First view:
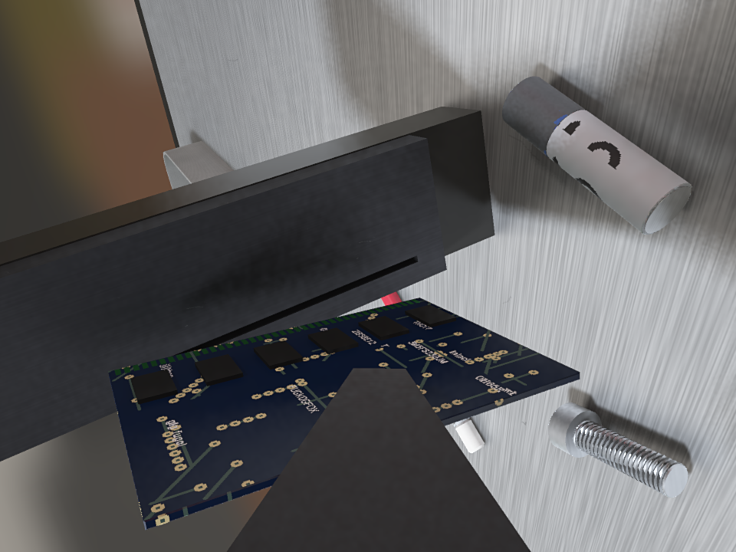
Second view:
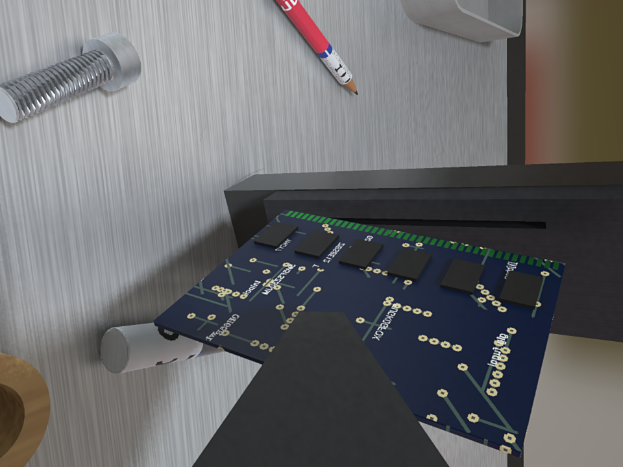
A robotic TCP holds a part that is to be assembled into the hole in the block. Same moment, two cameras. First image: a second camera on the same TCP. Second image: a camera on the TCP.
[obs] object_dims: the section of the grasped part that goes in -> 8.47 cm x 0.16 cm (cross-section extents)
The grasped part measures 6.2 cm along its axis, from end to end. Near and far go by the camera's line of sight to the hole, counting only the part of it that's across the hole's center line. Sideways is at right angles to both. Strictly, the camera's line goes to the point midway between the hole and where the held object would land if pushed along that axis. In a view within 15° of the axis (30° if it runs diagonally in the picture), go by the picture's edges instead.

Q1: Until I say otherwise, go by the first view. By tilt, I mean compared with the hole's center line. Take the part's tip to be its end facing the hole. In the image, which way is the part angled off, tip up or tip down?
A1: Tip down
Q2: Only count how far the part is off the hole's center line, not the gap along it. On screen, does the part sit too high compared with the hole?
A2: No
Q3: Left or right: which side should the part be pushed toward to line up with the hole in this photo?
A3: right
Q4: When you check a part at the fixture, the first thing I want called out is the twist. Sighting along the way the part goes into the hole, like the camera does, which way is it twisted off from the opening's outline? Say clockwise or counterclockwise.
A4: clockwise
